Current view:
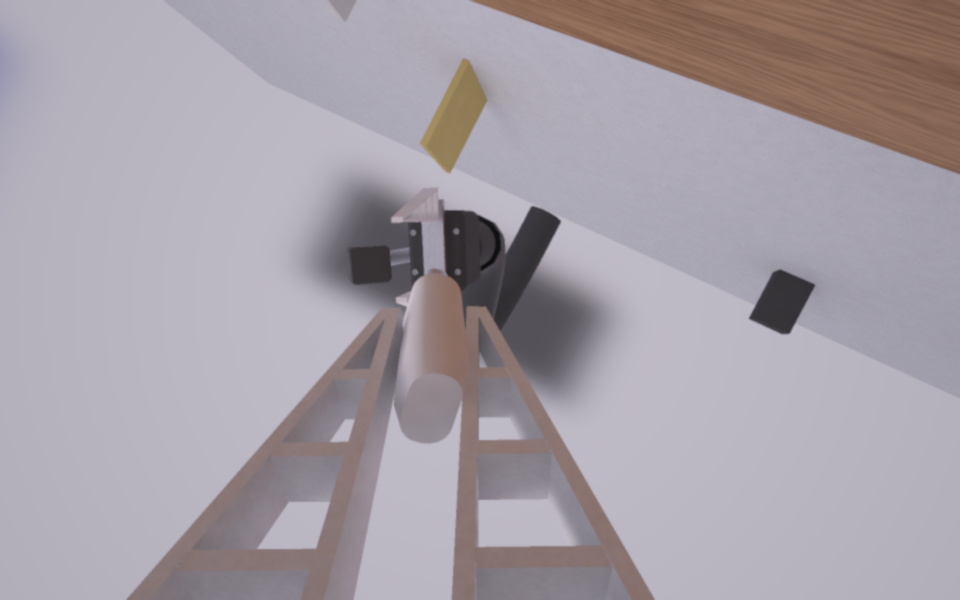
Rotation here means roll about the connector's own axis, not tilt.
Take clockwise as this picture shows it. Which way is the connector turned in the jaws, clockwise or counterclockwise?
Clockwise

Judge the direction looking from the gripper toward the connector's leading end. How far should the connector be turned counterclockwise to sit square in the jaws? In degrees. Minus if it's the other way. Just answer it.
18

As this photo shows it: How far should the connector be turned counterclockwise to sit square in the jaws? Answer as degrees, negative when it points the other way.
18
